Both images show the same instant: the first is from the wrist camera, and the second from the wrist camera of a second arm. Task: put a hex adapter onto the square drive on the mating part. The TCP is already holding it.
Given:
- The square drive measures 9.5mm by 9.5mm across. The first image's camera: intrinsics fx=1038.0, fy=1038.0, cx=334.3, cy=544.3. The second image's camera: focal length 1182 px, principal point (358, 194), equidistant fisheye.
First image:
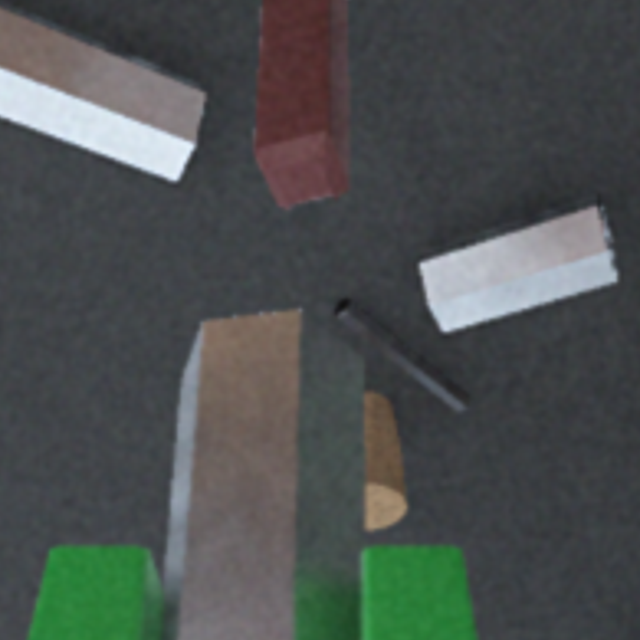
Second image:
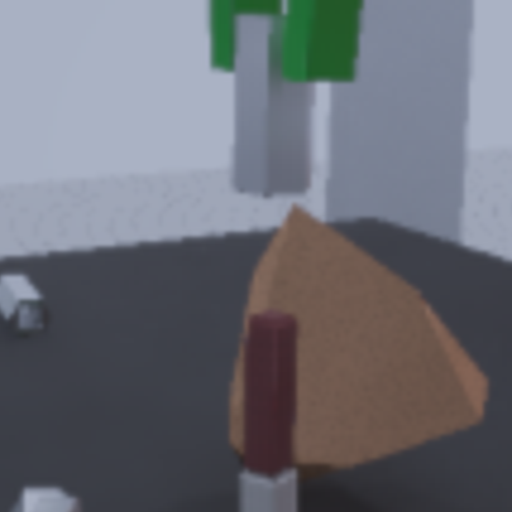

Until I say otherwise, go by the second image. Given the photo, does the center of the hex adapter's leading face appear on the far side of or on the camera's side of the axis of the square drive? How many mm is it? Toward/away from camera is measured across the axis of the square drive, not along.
far side, 3.1 mm
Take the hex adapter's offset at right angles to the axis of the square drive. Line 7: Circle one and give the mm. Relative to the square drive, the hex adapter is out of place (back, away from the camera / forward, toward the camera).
Back, away from the camera, 3.1 mm
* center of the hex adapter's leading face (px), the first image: (271, 366)
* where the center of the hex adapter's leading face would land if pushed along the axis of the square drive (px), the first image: (278, 172)
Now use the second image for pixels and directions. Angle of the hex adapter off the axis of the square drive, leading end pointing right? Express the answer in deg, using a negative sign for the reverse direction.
0
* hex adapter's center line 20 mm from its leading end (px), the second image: (274, 104)
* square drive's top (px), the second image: (272, 314)
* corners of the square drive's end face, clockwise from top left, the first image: (260, 164), (323, 149), (342, 198), (283, 212)
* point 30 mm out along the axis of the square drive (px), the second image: (275, 188)
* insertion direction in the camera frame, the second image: [-0.04, 0.98, 0.18]
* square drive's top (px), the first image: (302, 181)
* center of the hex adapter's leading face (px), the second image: (272, 189)
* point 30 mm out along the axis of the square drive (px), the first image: (298, 380)
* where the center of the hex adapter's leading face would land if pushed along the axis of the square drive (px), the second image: (269, 310)
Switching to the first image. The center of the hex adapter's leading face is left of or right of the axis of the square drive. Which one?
left
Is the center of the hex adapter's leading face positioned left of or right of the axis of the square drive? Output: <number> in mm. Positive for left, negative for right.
2.9
